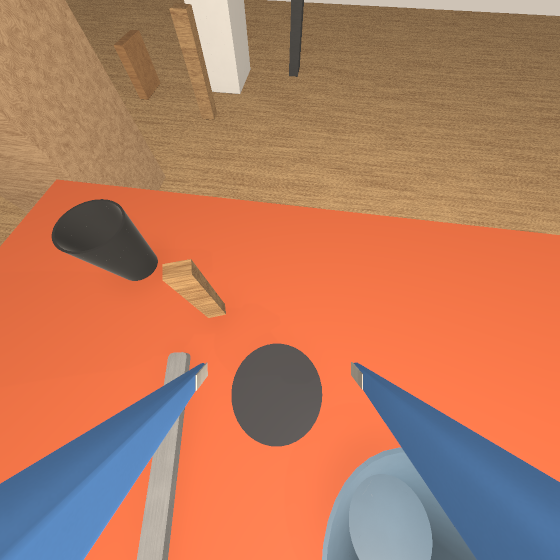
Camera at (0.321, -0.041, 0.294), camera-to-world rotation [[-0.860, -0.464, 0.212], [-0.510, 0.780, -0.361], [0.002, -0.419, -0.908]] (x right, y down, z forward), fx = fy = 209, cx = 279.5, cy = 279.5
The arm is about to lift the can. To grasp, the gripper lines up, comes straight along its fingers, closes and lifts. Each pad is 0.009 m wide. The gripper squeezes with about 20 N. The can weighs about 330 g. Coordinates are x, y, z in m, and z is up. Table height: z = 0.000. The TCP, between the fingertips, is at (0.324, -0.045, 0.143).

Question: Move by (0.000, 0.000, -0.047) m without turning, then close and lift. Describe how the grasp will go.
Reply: It's held firmly, and lifts cleanly.

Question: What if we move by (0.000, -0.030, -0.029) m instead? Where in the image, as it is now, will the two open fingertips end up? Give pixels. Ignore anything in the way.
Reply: (241, 336) and (353, 336)

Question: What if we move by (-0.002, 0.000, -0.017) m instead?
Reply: (217, 371) and (346, 370)

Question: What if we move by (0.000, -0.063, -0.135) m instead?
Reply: (268, 328) and (338, 328)

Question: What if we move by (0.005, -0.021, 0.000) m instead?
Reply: (220, 337) and (355, 337)
